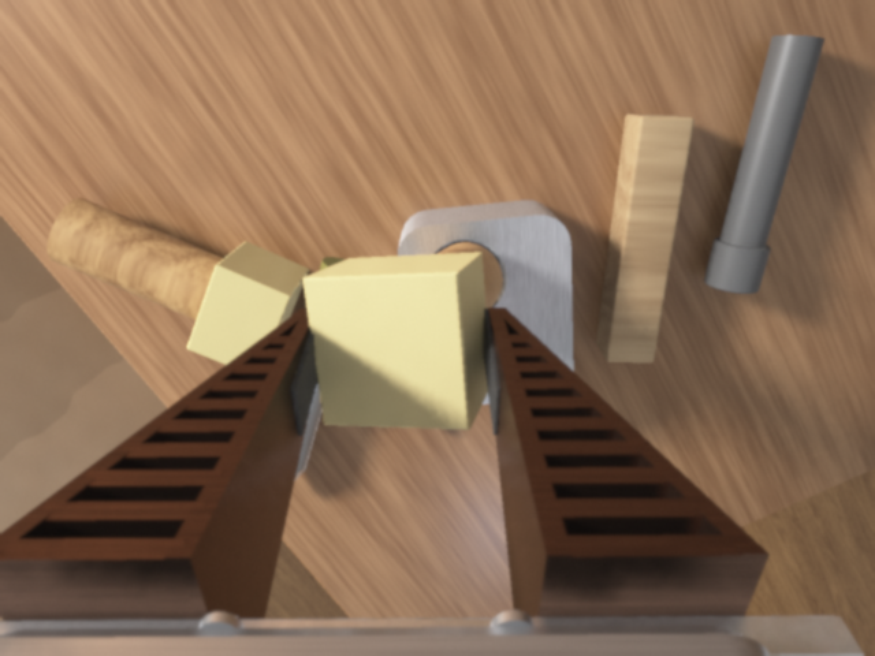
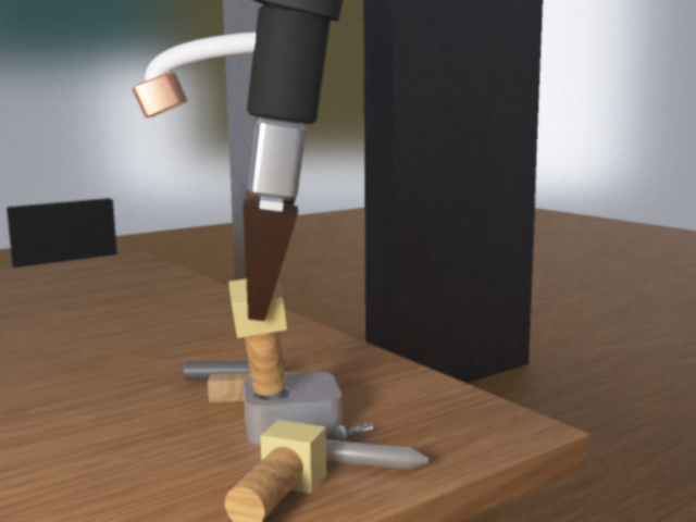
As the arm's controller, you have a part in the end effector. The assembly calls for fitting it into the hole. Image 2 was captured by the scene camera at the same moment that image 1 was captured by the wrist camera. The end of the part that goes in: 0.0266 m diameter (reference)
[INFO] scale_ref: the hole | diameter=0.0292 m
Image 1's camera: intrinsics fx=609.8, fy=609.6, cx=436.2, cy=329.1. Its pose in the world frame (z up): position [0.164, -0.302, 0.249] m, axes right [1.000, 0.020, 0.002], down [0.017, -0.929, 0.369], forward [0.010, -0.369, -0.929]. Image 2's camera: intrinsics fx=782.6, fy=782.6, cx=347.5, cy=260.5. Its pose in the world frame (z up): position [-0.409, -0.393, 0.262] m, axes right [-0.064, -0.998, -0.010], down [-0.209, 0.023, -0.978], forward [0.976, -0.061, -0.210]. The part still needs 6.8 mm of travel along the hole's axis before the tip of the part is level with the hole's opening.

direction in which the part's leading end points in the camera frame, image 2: [0.08, 0.88, 0.46]
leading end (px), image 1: (466, 279)
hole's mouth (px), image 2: (272, 393)

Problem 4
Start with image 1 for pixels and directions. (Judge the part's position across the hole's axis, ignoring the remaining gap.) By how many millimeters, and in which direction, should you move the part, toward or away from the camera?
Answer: 2.2 mm away from the camera

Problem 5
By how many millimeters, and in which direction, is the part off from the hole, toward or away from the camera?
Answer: 2.2 mm toward the camera
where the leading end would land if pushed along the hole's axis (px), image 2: (269, 393)
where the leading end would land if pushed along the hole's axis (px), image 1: (465, 274)
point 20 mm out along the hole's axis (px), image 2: (271, 368)
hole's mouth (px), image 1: (465, 279)
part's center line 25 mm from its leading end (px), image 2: (265, 358)

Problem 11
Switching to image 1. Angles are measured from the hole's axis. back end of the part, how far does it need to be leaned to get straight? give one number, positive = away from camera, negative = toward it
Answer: +8°

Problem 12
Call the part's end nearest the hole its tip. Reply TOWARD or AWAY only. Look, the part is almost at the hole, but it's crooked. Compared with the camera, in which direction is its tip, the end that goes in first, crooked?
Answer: AWAY
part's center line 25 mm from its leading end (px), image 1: (450, 294)
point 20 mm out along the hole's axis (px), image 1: (467, 297)
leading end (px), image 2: (269, 384)
